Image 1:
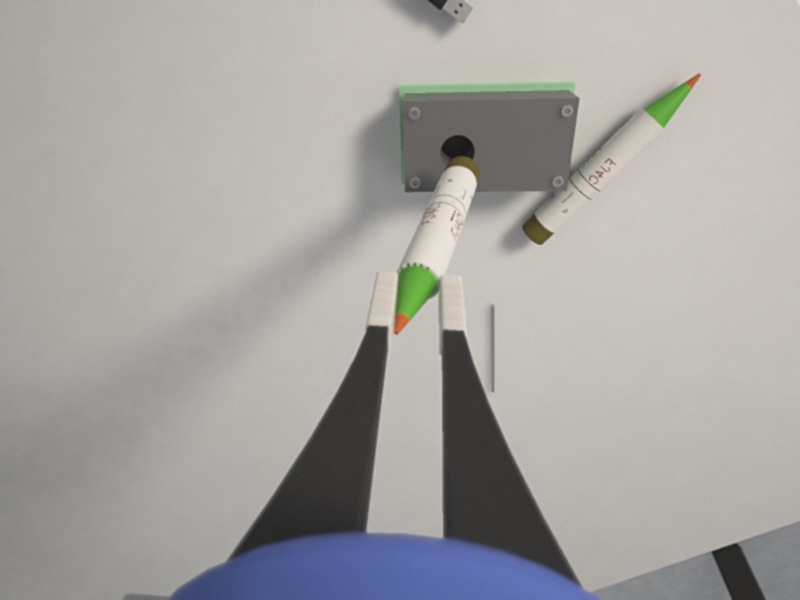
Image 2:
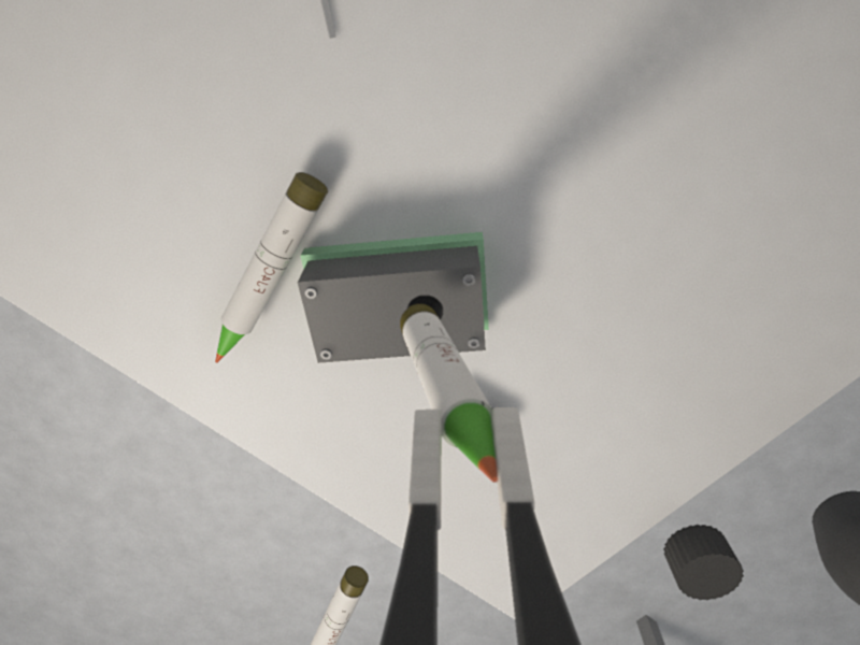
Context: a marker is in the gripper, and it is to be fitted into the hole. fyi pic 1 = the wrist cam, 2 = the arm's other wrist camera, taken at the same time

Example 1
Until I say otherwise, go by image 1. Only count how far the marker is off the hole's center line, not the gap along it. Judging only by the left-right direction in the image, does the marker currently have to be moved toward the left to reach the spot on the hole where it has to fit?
Yes

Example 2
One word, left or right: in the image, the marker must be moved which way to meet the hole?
left

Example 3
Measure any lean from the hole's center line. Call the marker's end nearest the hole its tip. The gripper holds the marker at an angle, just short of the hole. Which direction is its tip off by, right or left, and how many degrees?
Right, 14 degrees

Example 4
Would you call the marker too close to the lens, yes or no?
No

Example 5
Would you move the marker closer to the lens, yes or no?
Yes

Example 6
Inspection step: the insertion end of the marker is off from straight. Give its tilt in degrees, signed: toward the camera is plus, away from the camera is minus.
7°

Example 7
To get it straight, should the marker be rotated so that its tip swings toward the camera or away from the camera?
Away from the camera
